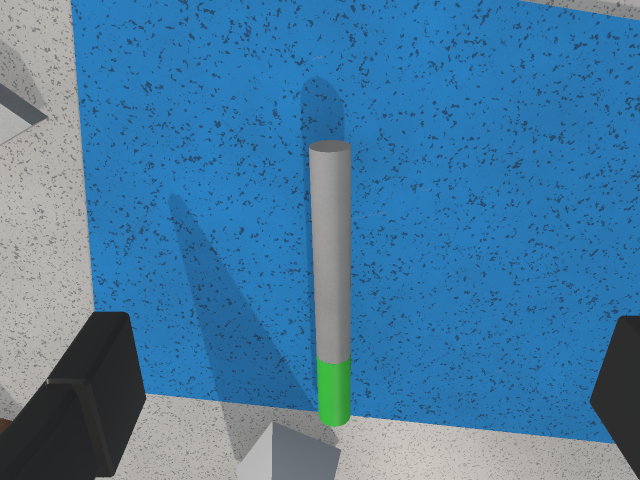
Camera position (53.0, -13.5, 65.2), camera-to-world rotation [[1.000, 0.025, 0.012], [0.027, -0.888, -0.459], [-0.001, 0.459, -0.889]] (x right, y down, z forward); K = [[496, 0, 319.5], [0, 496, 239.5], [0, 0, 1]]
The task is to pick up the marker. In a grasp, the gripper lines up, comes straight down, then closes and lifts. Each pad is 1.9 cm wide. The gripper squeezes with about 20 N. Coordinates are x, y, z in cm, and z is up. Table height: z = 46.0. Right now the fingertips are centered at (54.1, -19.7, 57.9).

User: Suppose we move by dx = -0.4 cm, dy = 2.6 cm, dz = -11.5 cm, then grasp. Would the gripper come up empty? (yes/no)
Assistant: yes

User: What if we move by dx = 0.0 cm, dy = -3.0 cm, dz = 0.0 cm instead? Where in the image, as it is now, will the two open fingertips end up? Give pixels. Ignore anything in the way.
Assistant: (158, 464) and (562, 467)

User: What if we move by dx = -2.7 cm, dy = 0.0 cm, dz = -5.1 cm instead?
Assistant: (102, 232) and (414, 234)

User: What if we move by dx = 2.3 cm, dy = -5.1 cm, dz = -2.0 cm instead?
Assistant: (272, 454) and (592, 456)

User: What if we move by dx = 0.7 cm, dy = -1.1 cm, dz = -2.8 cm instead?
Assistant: (210, 318) and (559, 320)

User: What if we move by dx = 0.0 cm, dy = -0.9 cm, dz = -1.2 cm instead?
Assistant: (162, 355) and (562, 358)

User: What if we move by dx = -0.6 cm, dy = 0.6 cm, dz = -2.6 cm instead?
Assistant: (147, 259) and (526, 262)

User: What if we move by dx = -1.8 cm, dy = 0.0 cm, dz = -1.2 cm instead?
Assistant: (68, 318) and (486, 321)

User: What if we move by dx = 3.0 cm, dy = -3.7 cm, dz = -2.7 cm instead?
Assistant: (303, 400) and (623, 403)
